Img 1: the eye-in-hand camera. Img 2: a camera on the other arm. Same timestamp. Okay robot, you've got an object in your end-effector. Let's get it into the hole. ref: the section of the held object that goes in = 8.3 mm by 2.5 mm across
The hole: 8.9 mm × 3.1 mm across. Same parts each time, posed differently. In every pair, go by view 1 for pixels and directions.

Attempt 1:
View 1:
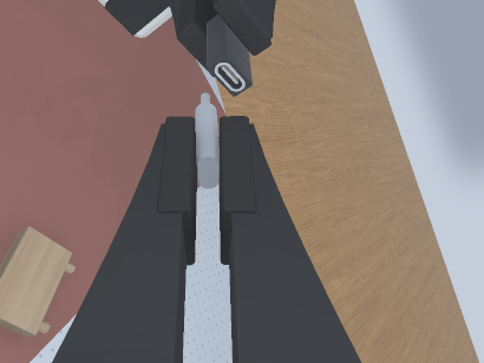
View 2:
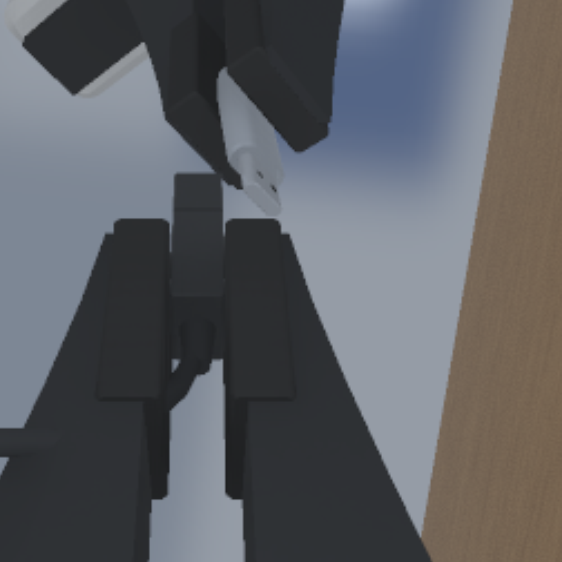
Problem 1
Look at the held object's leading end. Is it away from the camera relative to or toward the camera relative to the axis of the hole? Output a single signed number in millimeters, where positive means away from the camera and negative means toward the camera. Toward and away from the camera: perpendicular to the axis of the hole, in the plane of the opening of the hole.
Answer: +6.8
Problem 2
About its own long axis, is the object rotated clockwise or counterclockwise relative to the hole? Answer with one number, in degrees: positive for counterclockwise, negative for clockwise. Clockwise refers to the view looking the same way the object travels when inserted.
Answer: -38
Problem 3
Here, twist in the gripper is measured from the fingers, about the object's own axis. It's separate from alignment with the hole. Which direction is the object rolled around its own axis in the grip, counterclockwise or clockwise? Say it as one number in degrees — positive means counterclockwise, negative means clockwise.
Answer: +1
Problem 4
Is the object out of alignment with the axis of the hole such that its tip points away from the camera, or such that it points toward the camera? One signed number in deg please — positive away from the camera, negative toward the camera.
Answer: +6
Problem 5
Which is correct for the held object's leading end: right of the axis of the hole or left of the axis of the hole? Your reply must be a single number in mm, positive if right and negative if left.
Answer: -6.8
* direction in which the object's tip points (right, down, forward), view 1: [-0.03, -0.67, 0.75]

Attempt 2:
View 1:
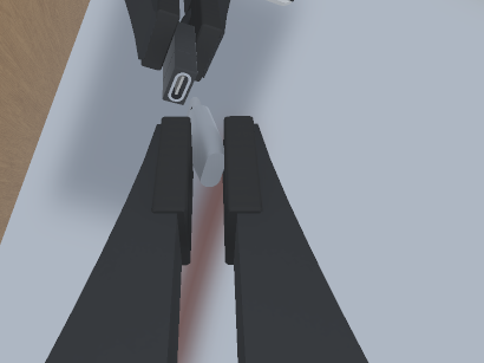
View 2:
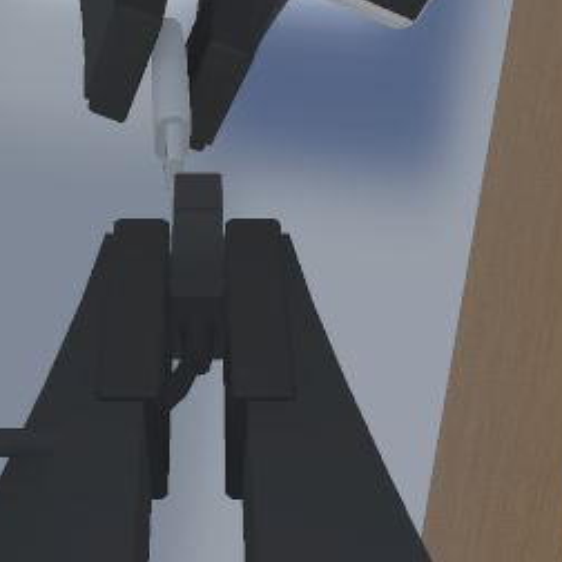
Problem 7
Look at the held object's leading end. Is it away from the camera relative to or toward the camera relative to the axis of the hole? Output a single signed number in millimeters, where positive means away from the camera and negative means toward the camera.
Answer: +1.6
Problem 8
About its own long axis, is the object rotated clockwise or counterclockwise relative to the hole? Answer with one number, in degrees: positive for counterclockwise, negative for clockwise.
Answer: +4
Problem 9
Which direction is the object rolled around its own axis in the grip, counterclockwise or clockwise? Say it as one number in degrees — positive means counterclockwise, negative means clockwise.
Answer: -16
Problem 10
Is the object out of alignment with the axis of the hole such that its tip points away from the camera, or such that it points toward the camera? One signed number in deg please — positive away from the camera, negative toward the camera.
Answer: +13
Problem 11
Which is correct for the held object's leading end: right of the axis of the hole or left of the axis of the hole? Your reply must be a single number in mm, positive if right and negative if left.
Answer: +3.3
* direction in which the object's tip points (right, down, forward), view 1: [-0.20, -0.60, 0.77]

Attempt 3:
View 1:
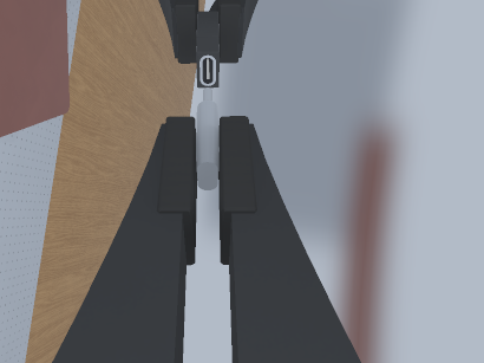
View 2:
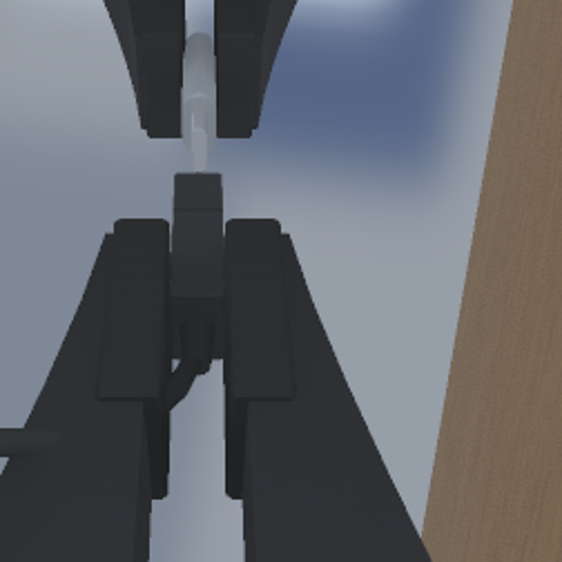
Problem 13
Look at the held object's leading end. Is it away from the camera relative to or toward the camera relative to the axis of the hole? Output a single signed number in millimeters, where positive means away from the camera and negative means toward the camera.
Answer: 0.0
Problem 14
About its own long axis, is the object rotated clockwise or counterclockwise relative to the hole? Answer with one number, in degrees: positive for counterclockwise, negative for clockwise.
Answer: 0
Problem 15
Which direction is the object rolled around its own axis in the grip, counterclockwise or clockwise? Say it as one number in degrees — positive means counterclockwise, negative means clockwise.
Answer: 0
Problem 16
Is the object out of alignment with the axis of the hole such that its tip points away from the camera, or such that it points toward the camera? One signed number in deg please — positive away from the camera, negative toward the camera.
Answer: 0
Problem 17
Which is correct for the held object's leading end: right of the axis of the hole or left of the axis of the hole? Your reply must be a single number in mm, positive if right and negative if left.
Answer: 0.0
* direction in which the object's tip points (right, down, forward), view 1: [0.00, -0.74, 0.67]

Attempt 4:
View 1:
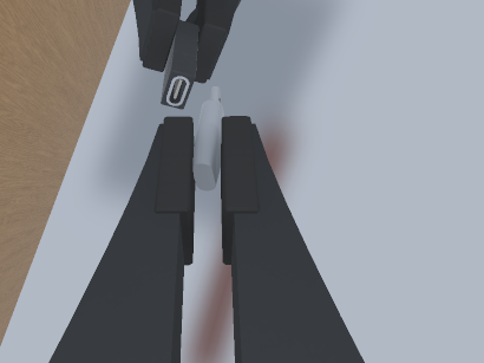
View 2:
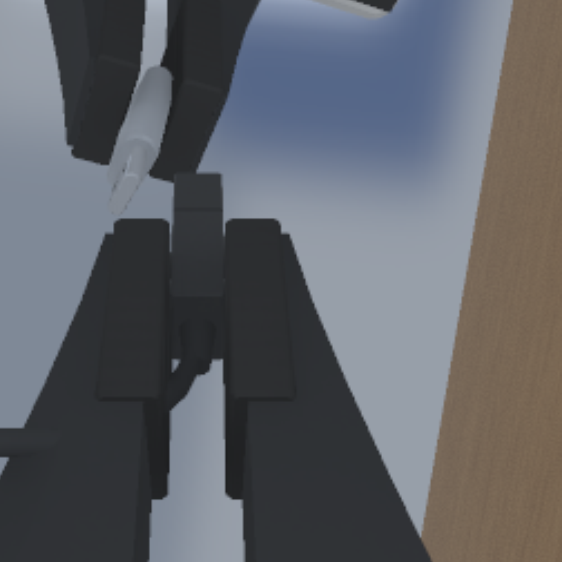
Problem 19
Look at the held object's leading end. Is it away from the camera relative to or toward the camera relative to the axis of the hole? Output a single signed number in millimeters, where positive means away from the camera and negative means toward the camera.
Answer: +1.0
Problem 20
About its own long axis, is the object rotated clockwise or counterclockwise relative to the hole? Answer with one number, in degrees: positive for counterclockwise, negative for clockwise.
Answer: +28
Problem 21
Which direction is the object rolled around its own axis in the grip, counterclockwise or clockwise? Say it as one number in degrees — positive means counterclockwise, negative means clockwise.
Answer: +9
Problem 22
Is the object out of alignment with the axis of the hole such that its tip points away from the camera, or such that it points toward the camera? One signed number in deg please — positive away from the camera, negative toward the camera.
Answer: +1
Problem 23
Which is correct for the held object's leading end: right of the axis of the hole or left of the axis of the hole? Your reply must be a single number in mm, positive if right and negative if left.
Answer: +10.8
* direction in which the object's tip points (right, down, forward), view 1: [0.12, -0.76, 0.64]

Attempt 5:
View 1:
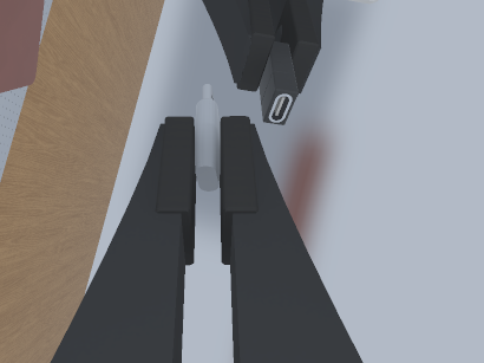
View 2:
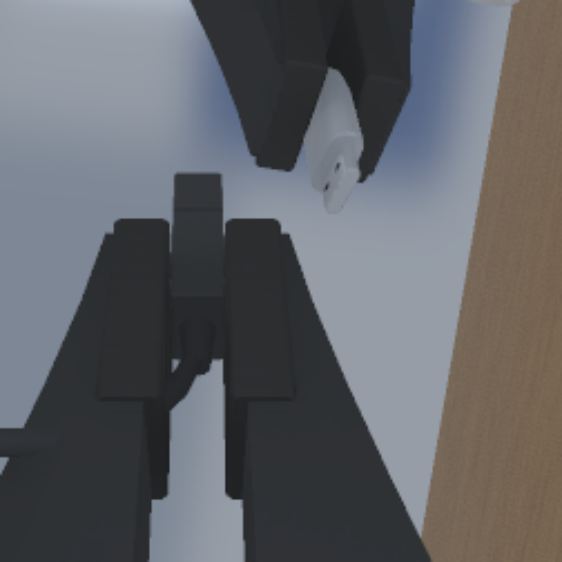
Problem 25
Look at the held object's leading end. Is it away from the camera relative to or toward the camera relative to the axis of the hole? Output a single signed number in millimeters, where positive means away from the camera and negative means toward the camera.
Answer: -7.9
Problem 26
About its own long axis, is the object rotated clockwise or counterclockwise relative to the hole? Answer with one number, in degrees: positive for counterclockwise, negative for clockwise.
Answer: +19
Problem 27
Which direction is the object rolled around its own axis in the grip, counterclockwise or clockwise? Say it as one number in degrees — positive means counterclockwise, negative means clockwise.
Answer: +8
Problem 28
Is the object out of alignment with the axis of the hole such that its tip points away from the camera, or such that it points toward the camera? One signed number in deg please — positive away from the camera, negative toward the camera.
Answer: -3
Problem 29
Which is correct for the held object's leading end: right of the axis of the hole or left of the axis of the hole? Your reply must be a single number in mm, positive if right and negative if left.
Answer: -19.2
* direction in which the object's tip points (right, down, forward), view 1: [0.01, -0.80, 0.61]

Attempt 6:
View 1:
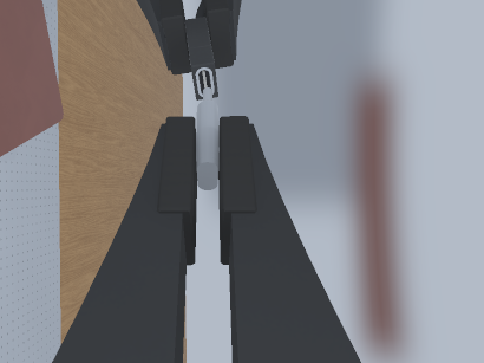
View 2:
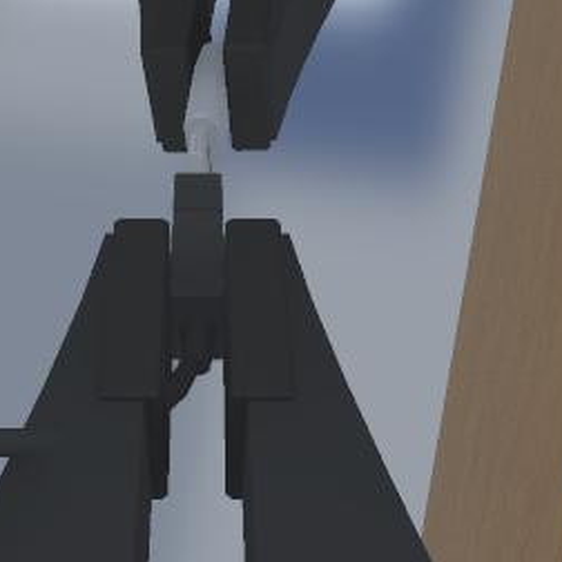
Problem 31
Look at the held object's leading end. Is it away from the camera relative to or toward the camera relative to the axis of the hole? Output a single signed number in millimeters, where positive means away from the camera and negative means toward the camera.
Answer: -0.1
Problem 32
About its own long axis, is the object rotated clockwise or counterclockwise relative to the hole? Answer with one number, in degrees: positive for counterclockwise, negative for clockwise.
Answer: -6
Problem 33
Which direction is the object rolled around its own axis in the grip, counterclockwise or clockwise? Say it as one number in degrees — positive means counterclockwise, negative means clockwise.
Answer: 0
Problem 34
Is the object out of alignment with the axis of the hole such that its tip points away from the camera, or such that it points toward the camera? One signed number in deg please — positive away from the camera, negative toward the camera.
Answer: +3
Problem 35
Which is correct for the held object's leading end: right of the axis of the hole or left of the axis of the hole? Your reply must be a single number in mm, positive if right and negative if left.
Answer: 0.0
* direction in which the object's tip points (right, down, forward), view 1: [0.00, -0.74, 0.67]
